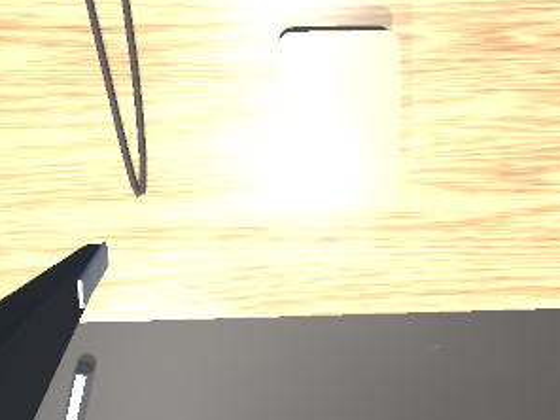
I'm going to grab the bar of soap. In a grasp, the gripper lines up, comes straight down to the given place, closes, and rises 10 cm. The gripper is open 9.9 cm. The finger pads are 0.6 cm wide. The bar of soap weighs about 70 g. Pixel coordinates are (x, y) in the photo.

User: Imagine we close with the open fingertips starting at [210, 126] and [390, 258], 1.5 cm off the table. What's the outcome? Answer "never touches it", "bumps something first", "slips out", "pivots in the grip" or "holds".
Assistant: slips out
